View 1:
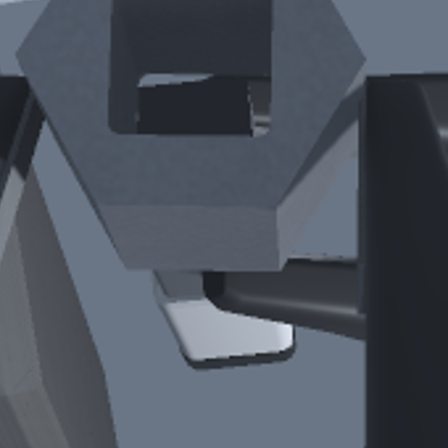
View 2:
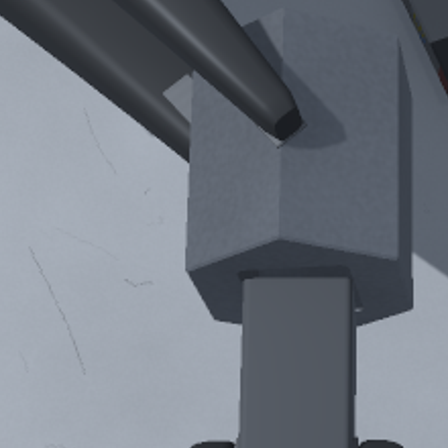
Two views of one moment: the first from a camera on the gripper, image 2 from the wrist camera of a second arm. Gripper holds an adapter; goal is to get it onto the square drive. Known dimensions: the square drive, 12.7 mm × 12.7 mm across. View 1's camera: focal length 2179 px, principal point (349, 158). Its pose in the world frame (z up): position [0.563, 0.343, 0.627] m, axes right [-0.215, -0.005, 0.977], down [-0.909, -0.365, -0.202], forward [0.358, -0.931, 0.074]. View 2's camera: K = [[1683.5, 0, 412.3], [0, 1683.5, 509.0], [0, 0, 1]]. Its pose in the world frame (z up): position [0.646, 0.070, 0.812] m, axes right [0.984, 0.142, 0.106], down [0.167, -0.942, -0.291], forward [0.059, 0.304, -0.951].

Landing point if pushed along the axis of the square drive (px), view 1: (206, 143)
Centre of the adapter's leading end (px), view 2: (301, 291)
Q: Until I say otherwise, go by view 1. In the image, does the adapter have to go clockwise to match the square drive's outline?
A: No.
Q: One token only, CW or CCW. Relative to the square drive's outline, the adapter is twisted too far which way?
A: CW
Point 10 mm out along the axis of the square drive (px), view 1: (178, 121)
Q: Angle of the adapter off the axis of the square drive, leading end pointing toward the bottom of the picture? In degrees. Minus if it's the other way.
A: 0
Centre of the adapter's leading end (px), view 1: (206, 142)
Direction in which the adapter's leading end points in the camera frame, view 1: [-0.02, 0.23, 0.97]
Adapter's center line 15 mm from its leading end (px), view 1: (199, 101)
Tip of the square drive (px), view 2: (301, 302)
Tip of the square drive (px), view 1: (186, 147)
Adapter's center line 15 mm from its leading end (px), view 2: (304, 177)
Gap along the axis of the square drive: 0.4 mm
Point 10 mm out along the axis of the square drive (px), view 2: (302, 226)
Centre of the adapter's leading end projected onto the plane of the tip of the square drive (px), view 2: (301, 294)
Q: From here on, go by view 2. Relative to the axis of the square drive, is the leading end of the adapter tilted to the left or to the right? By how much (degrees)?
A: 0°
